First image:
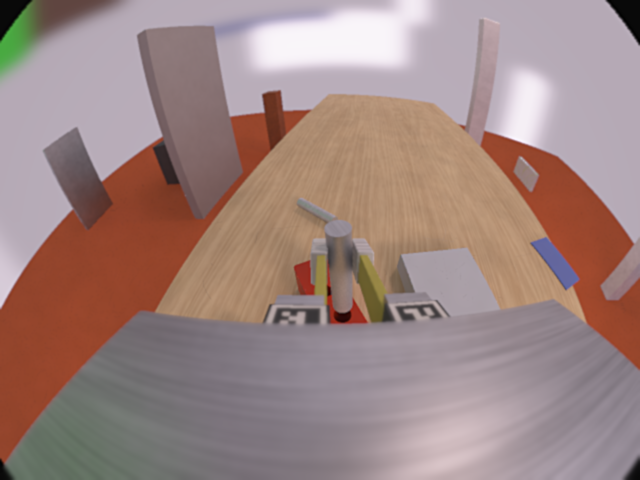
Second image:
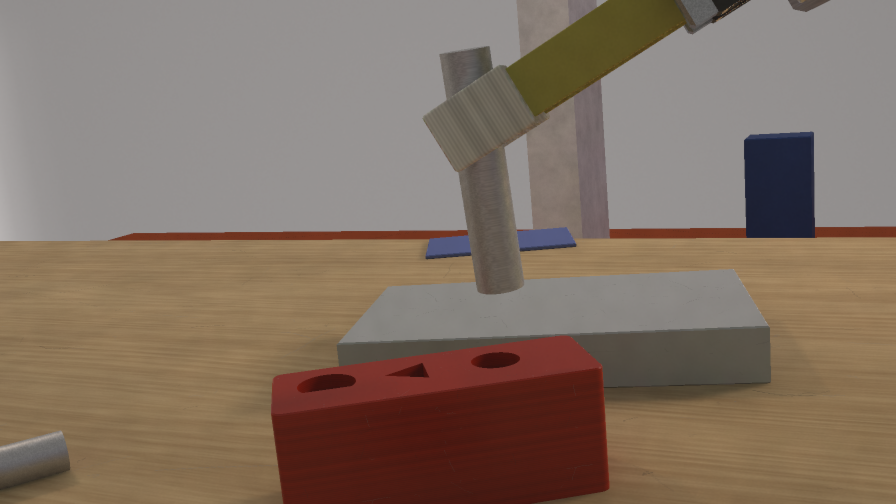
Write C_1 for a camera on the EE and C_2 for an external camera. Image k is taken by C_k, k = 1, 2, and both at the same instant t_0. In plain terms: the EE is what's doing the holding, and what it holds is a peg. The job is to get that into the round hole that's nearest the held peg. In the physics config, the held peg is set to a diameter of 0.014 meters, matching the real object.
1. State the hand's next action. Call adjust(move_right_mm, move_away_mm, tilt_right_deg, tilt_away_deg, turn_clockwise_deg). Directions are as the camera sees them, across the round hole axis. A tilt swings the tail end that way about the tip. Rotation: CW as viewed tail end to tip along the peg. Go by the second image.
adjust(-3.3, 1.6, 4, 2, 0)
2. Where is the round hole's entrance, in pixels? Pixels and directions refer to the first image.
x=342, y=314
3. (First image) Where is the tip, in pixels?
x=342, y=304
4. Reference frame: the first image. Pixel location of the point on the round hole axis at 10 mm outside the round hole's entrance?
x=342, y=308
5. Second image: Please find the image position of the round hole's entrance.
x=495, y=360
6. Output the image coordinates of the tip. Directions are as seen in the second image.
x=500, y=286
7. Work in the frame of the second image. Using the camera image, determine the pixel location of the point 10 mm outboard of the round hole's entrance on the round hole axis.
x=492, y=328
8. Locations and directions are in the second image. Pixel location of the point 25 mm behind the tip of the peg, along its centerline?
x=488, y=203
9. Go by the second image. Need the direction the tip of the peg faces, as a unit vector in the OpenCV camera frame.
[0.16, 0.96, 0.24]
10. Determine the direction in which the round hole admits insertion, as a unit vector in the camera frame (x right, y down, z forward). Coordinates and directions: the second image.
[0.09, 0.98, 0.20]
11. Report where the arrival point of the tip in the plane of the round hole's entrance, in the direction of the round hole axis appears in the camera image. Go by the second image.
x=506, y=360
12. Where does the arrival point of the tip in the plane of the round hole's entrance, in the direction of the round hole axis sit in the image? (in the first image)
x=341, y=318
